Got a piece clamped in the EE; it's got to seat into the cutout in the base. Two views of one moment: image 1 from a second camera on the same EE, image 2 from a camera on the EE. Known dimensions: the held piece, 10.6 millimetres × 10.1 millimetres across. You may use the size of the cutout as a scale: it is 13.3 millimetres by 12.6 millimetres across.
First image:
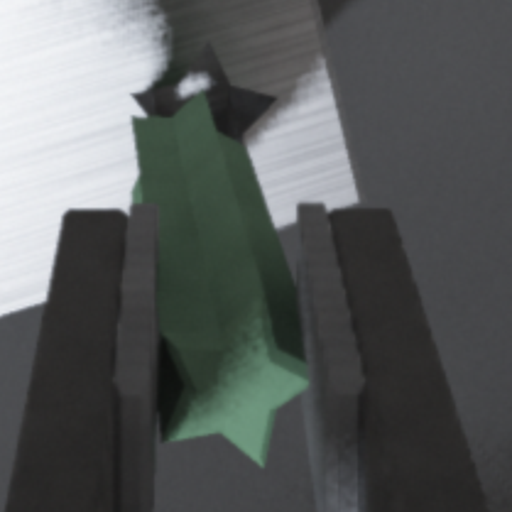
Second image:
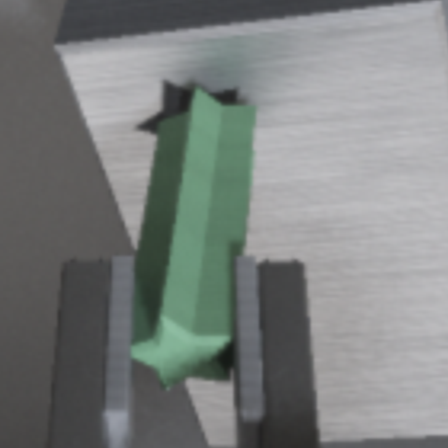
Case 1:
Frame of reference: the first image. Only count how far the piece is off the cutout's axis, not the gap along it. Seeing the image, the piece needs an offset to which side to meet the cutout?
The right
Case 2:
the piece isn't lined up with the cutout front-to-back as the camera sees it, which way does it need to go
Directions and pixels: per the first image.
forward, toward the camera
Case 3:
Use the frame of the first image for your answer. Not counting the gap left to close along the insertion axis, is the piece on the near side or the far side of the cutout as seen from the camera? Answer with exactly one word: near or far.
far
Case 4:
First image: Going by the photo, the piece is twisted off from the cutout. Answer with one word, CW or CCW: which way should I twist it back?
CCW
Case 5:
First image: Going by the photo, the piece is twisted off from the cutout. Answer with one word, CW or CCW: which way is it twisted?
CW
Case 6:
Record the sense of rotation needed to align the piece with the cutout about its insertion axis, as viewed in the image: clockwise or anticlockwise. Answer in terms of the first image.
anticlockwise
